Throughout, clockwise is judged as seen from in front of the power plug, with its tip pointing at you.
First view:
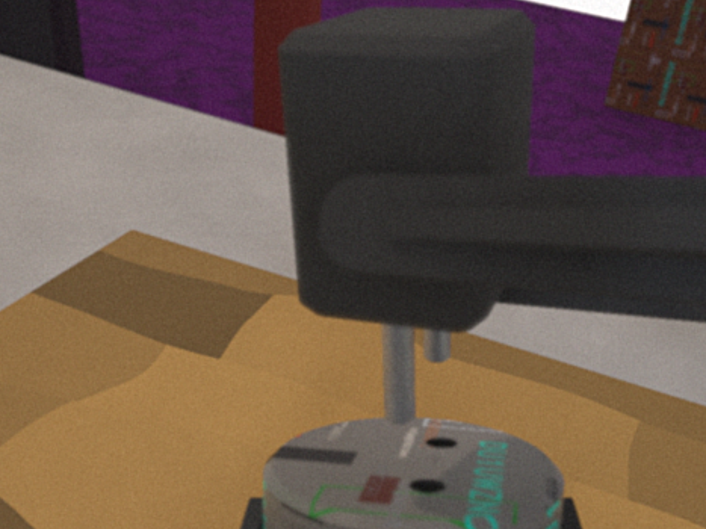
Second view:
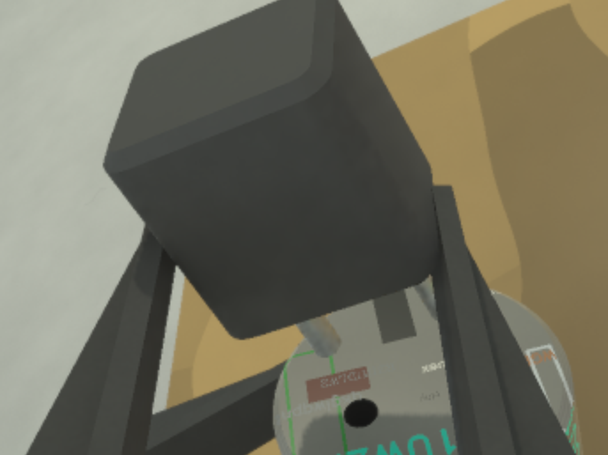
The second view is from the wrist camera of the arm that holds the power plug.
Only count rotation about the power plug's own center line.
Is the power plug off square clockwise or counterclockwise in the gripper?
Counterclockwise
